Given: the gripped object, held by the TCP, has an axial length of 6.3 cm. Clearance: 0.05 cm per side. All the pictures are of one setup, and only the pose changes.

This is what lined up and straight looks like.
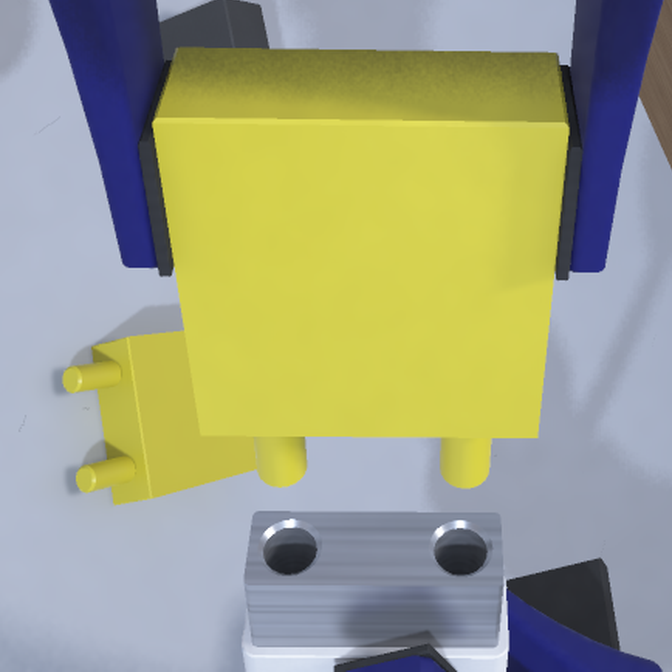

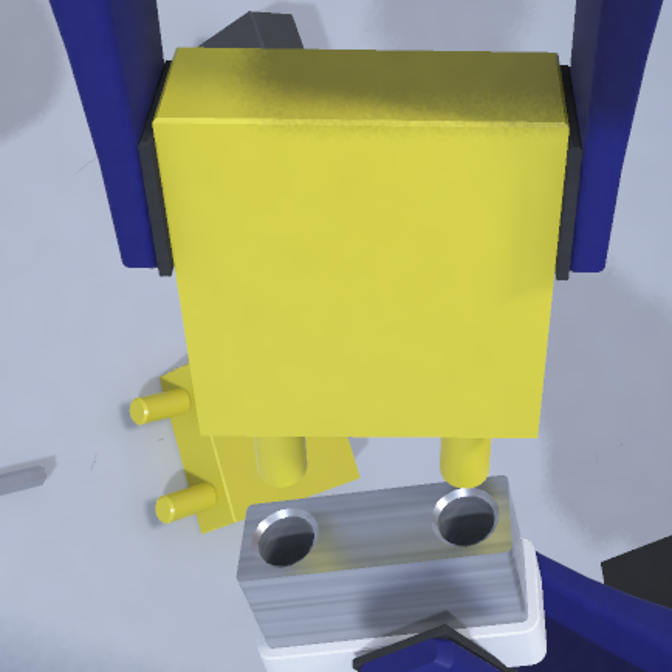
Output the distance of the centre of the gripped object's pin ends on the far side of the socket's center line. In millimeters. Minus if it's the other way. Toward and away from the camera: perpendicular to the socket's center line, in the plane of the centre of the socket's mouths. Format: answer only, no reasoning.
5.2
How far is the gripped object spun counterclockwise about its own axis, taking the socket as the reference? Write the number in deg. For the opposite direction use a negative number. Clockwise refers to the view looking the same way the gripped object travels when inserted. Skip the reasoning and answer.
0
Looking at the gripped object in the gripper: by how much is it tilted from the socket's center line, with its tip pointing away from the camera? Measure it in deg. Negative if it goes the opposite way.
4
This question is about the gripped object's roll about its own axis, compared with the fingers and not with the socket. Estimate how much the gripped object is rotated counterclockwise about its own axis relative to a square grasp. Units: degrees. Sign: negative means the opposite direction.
0
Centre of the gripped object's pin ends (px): [373, 469]
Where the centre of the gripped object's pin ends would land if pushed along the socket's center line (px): [380, 491]
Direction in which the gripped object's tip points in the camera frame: [-0.02, 0.81, 0.59]

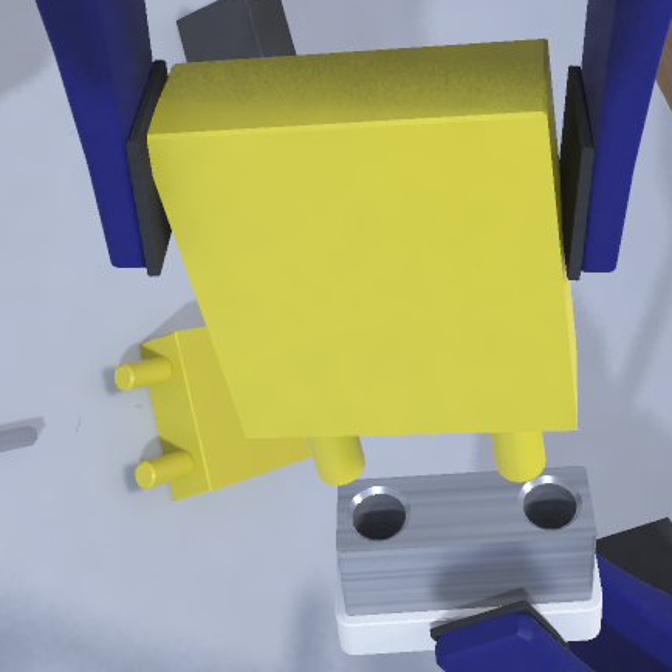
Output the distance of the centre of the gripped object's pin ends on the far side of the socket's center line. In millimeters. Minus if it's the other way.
-2.3
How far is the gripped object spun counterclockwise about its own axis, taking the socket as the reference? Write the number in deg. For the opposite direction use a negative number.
-7
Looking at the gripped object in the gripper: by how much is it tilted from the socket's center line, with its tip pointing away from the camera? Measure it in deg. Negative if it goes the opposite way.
0
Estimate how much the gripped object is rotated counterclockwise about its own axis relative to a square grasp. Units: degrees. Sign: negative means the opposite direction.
-4
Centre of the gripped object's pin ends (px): [430, 465]
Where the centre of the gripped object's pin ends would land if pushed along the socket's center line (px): [434, 523]
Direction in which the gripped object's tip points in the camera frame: [0.13, 0.79, 0.60]

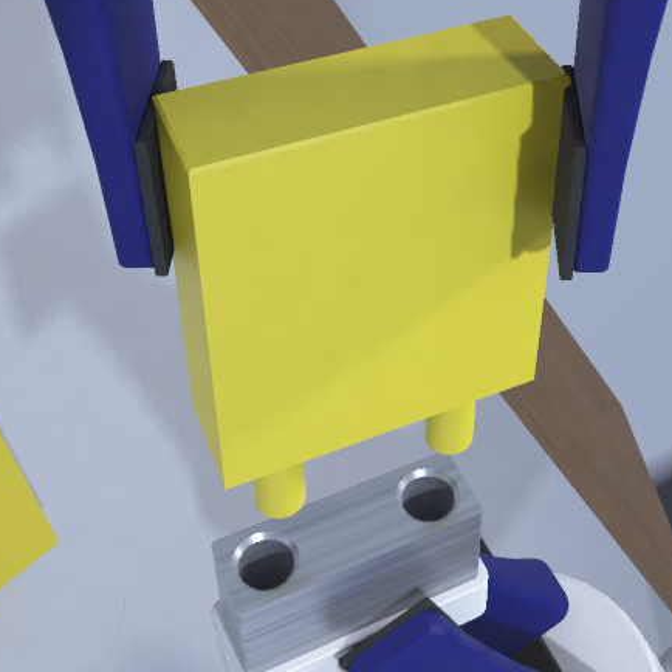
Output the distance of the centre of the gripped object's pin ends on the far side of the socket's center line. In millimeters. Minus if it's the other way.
1.1
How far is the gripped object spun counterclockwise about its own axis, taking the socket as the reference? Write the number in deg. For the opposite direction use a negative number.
-1
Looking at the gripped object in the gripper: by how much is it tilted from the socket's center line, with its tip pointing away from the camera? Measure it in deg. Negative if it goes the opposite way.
1
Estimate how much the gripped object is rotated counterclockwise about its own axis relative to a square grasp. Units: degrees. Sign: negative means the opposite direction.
25
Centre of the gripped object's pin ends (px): [366, 467]
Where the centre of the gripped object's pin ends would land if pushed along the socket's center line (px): [368, 518]
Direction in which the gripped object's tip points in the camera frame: [-0.04, 0.80, 0.60]

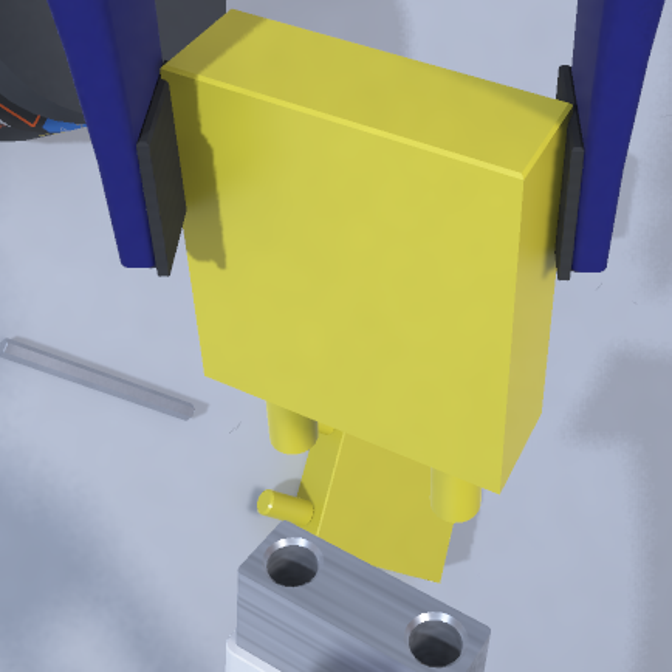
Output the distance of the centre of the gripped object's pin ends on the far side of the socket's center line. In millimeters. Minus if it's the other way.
0.1
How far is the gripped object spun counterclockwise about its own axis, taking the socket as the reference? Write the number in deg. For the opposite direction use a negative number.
4
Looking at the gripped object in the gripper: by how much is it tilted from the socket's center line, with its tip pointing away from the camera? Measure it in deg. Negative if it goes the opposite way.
8
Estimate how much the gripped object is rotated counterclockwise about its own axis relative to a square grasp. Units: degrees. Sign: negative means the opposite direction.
-26
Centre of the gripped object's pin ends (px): [372, 469]
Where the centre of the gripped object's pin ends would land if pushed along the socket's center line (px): [360, 598]
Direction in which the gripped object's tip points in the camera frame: [-0.02, 0.81, 0.59]

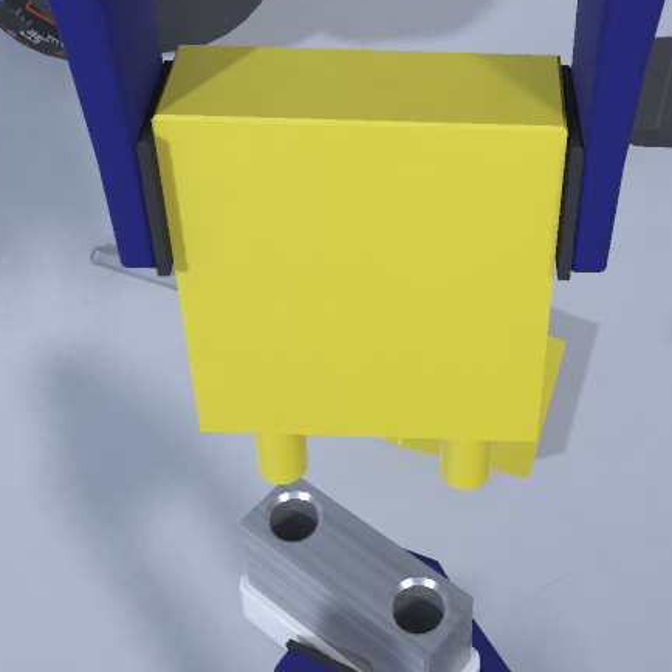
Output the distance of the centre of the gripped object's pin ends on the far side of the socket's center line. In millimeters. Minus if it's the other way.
-3.5
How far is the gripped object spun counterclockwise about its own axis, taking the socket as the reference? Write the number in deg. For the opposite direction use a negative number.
36
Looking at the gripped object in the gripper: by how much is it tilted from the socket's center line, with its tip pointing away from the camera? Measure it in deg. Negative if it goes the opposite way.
0
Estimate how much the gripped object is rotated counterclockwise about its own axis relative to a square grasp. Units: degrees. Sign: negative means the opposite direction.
-2
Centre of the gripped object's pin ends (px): [374, 469]
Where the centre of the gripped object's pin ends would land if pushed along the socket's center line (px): [377, 579]
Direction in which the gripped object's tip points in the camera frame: [-0.02, 0.80, 0.59]

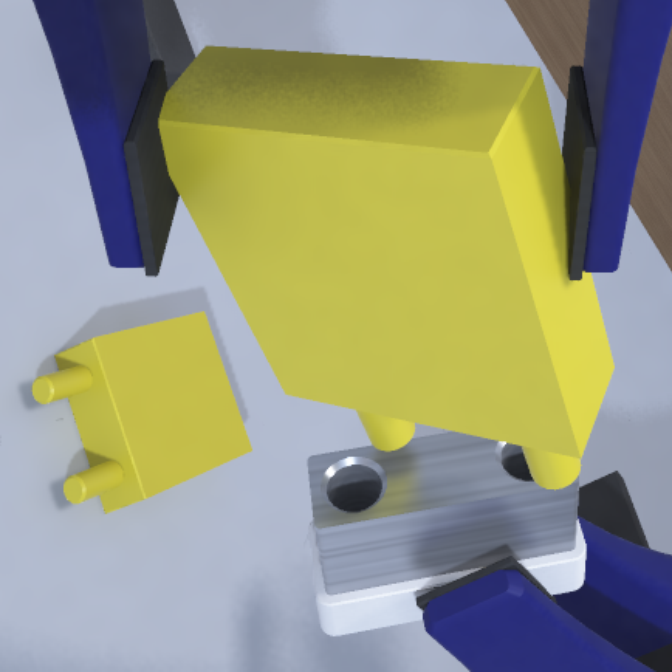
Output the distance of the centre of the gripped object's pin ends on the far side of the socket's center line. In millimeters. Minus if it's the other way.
-0.9
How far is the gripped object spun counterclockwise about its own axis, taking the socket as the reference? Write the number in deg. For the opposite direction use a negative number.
-34
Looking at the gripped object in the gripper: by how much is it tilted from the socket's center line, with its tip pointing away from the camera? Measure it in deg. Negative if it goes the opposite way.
2
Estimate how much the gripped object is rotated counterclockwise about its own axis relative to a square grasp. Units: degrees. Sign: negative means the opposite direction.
-24
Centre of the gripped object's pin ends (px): [472, 450]
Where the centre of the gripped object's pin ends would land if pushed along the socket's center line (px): [472, 473]
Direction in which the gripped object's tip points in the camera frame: [0.24, 0.75, 0.61]

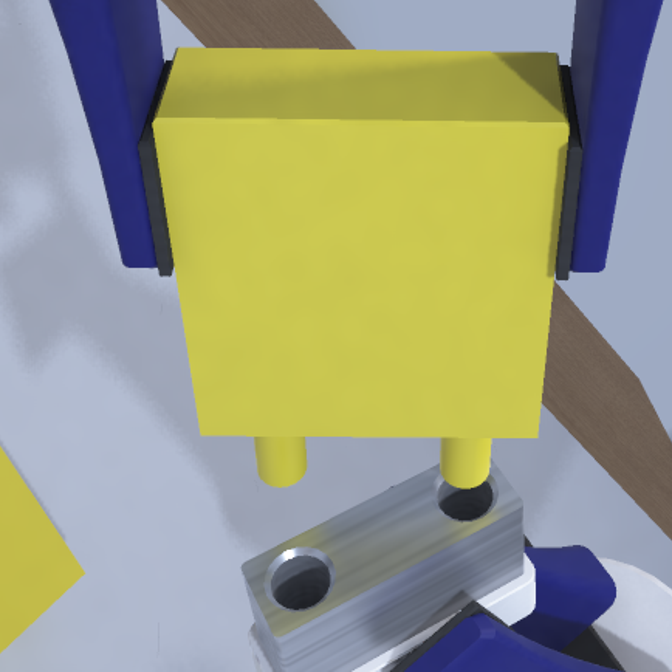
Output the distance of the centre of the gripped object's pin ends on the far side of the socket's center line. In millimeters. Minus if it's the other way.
7.5
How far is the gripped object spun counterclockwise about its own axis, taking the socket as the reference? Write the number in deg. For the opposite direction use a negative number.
-29
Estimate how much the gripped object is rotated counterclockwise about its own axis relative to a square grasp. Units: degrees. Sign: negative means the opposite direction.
0
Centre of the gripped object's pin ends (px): [373, 469]
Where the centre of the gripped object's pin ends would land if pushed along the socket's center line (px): [376, 487]
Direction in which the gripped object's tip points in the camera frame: [-0.02, 0.81, 0.59]
